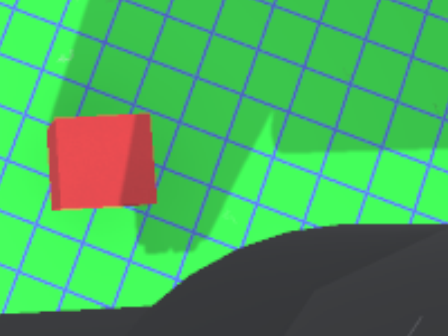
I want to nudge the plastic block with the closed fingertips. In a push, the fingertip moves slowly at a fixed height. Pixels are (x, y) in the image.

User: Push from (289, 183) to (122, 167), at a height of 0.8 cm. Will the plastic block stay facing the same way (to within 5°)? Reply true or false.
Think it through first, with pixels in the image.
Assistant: In the image, it goes mostly left.
The center of mass is at (98, 164).
The push's line passes through the center of mass.
Pushing left, through the center of mass, slides it with almost no turn.
Answer: true
